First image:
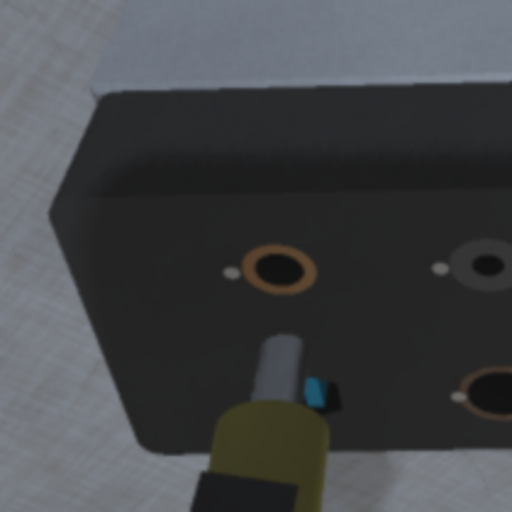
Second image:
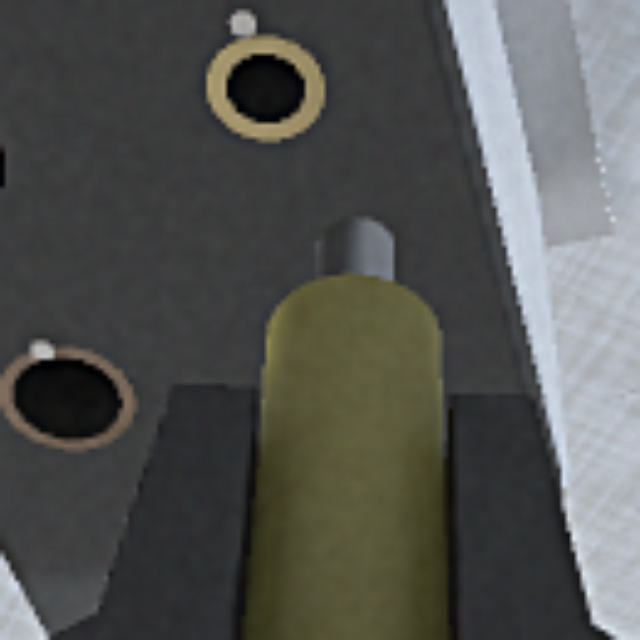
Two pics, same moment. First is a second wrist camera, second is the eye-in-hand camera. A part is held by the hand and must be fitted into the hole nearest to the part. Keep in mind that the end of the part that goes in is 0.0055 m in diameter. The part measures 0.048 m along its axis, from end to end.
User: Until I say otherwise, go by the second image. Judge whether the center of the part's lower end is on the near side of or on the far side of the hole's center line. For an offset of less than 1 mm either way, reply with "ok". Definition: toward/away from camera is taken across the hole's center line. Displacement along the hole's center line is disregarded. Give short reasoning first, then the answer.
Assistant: The second image: tip at (356, 240), hole at (265, 88)
The first image: tip at (286, 344), hole at (279, 269)
Let g be the gap along the axis, d the offset away from the second image's camera, and s the offset to the right in the second image
s ≈ 7.6 mm
In the second image it looks 9.9 mm out along the axis: 0.5 g + 0.86 d - 0.05 s = 9.9
In the first image it looks 7.7 mm out along the axis: 0.78 g + 0.01 d - 0.63 s = 7.7
Solving: g = 16.0 mm, d = 2.7 mm
So: Far side
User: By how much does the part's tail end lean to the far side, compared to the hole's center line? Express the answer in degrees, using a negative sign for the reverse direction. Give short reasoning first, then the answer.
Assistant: Tip at (356, 240)
30 mm back along its center line: (349, 550)
If it were straight, that would be at (346, 529)
The difference has a component of 21.1 px to the far side
At about 12.01 px/mm, that's 21.1 / 12.01 = 1.8 mm
Its tail end leans asin(1.8 / 30) = 3° that way, so its tip points to the near side
So: 3
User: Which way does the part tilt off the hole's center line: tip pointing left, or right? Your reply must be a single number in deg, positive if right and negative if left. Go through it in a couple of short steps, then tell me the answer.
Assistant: Tip at (356, 240)
30 mm back along its center line: (349, 550)
If it were straight, that would be at (346, 529)
The difference has a component of 4.6 px right
At about 16.78 px/mm, that's 4.6 / 16.78 = 0.3 mm
Its tail end leans asin(0.3 / 30) = 1° that way, so its tip points left
So: -1
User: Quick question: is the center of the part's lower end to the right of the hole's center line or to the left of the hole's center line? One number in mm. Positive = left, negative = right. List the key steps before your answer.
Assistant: Tip at (356, 240), hole at (265, 88)
Gap along the axis ≈ 16.0 mm
Pushed straight in, it lands at (360, 126)
Its miss has a component of 97.0 px right
Scale that way ≈ 12.71 px/mm
Offset = 97.0 / 12.71 = 7.6 mm
So: -7.6
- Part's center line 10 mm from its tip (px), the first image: (274, 424)
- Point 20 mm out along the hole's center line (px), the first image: (244, 411)
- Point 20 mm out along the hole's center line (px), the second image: (248, 233)
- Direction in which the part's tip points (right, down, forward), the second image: [-0.03, -0.68, 0.73]
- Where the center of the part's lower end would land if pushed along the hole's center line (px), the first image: (311, 234)
